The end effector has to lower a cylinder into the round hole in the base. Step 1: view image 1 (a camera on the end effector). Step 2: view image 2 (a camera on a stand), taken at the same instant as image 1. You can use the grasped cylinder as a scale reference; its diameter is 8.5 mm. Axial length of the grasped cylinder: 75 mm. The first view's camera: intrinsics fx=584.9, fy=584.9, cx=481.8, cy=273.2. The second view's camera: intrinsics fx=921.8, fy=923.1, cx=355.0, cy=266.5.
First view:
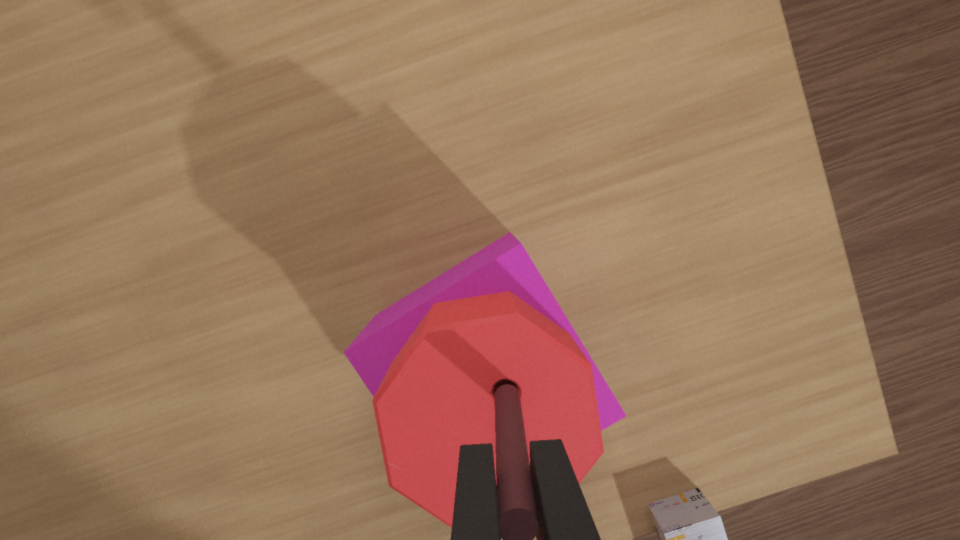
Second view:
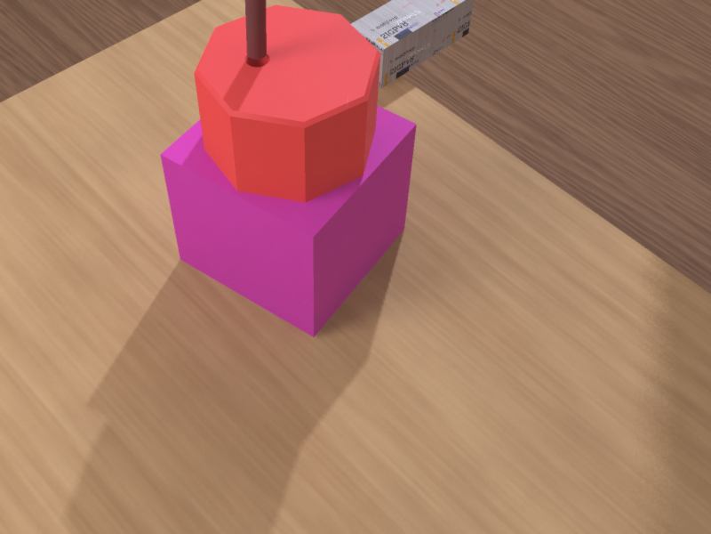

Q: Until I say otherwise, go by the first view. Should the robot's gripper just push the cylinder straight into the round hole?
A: Yes. It's lined up and straight, so guide it straight in.
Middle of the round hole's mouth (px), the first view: (505, 393)
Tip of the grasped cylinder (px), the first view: (507, 396)
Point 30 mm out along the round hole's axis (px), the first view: (511, 428)
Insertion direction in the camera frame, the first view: [-0.01, -0.13, 0.99]
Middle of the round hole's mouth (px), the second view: (257, 59)
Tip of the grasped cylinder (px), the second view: (256, 52)
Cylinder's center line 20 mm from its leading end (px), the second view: (255, 14)
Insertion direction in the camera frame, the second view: [-0.03, 0.61, 0.79]
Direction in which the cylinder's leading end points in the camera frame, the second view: [-0.07, 0.60, 0.79]
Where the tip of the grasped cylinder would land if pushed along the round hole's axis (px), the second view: (257, 58)
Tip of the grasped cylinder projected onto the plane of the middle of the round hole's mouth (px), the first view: (506, 393)
